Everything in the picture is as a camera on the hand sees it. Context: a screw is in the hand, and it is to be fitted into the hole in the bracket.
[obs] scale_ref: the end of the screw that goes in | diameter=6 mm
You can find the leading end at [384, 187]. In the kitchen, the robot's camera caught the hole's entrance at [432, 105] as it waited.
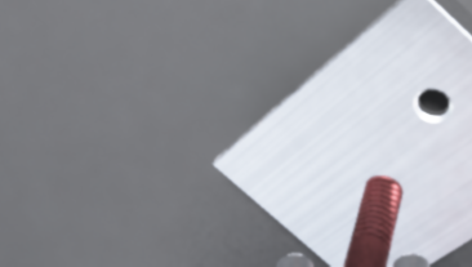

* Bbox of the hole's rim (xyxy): [416, 91, 449, 118]
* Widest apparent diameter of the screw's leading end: 38 px
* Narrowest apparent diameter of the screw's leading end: 25 px
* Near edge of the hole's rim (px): [436, 92]
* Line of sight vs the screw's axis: 51 degrees
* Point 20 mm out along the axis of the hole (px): [418, 172]
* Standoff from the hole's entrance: 33.4 mm
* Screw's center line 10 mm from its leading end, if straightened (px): [371, 236]
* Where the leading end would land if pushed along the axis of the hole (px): [416, 70]

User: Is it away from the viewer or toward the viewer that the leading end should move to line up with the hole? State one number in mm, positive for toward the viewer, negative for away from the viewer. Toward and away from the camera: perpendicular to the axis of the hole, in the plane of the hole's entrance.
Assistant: -7.0

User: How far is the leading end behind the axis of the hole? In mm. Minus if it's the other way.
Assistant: -7.0

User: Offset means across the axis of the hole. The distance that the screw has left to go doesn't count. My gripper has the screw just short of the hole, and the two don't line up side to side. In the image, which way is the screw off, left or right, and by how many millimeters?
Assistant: Left, 4.7 mm

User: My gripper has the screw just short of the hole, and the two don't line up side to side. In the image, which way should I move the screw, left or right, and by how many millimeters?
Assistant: Right, 4.7 mm

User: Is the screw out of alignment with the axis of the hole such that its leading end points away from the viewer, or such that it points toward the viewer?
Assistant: Toward

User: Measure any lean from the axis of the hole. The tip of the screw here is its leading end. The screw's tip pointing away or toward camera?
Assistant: toward
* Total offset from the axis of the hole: 8.4 mm
